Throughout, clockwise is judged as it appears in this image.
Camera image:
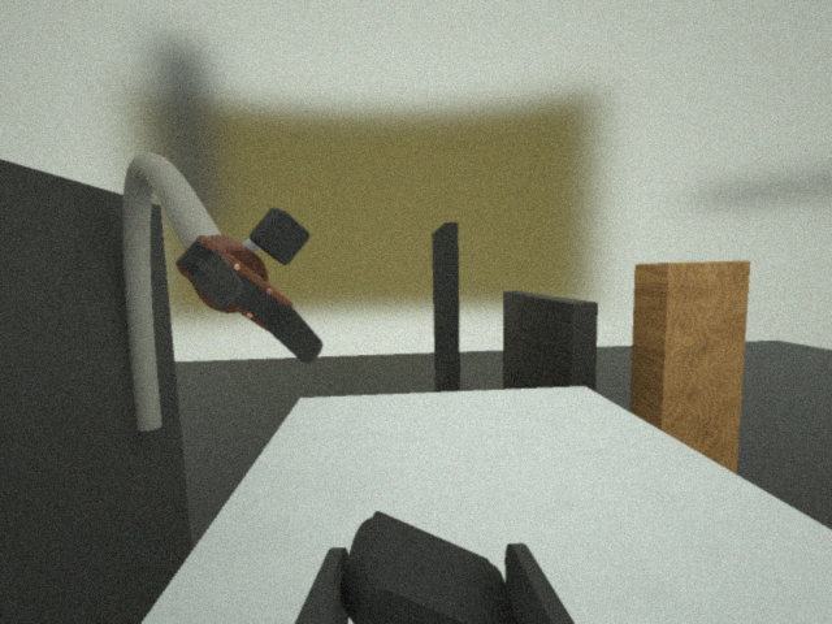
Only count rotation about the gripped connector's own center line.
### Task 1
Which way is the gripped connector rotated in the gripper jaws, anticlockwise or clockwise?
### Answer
clockwise

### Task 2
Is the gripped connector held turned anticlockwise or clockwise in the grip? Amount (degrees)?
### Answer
clockwise, 25 degrees
